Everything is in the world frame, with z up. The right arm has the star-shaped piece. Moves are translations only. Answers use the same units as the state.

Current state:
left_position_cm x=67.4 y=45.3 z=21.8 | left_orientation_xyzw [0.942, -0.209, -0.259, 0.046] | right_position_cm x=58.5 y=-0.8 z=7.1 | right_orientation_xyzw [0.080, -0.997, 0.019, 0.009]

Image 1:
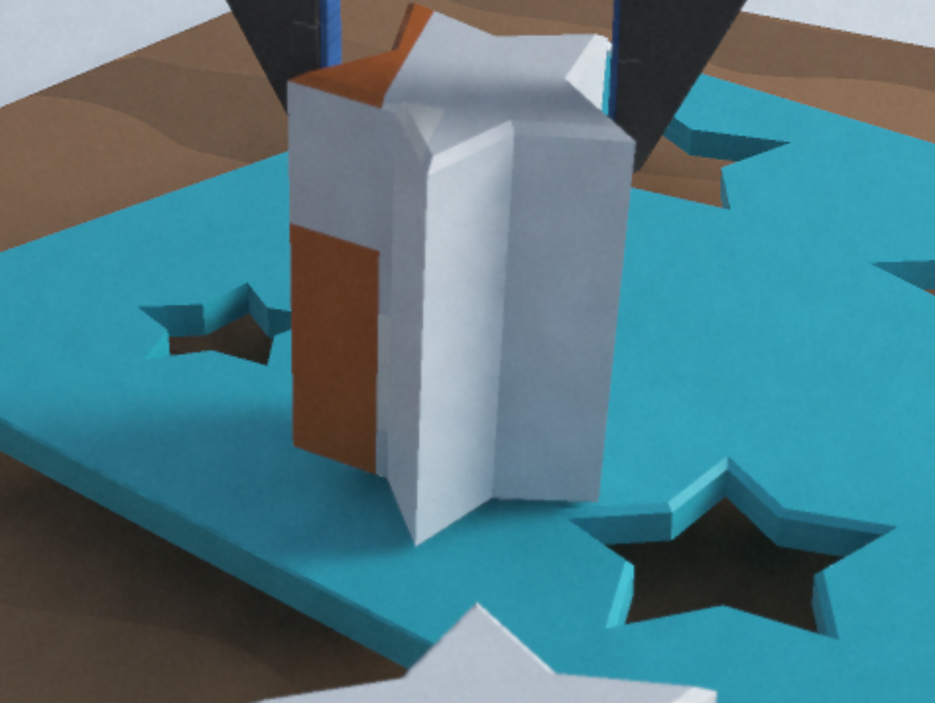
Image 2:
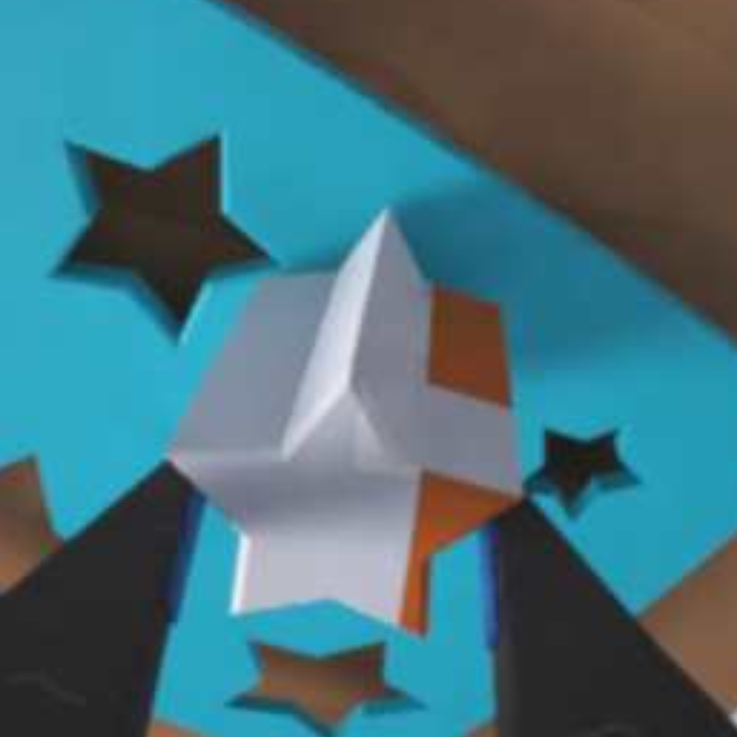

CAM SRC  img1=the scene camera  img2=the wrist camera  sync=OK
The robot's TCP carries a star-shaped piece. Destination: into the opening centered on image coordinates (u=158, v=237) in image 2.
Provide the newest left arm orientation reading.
[0.942, -0.209, -0.259, 0.046]

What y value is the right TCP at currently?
-0.8
